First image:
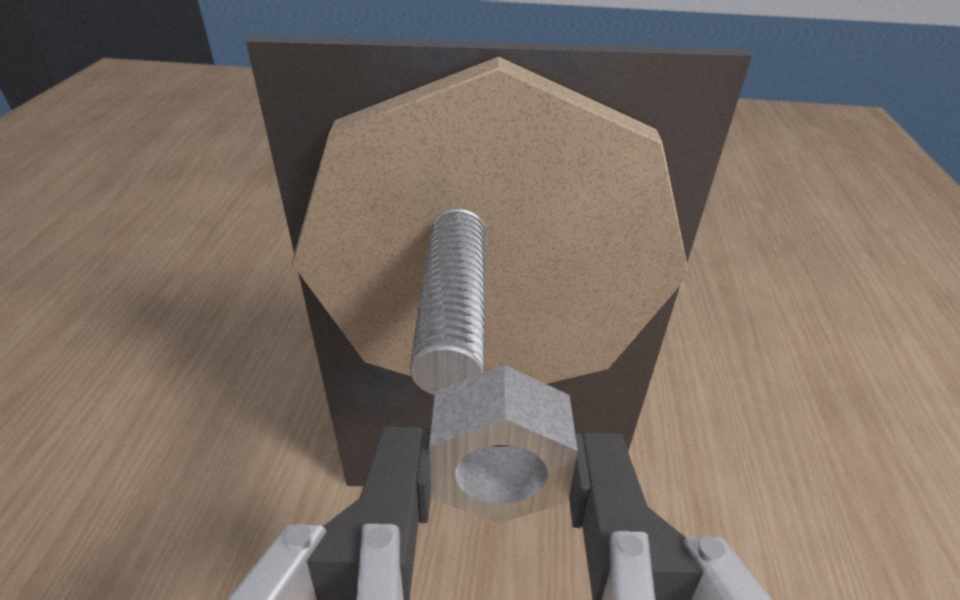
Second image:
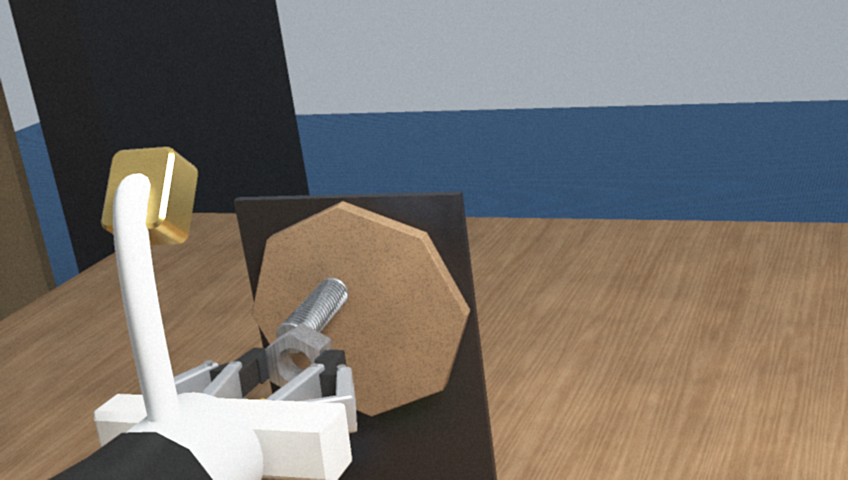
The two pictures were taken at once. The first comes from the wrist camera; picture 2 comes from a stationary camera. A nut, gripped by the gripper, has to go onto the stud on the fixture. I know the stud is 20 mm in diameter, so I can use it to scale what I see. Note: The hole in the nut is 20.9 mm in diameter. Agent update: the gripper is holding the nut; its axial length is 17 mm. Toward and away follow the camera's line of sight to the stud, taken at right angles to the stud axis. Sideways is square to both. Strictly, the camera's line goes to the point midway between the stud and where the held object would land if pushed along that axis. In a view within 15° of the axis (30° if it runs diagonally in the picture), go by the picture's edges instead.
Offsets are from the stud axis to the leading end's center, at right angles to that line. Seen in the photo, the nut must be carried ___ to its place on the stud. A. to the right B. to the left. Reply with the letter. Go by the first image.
B

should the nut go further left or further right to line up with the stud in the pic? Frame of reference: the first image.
further left

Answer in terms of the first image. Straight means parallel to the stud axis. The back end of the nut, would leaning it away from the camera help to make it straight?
Yes

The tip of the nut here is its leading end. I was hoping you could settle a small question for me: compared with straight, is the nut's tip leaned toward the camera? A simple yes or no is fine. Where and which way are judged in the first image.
No

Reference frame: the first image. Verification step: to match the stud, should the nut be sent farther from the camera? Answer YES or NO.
NO

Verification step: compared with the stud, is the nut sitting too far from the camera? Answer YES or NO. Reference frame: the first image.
YES
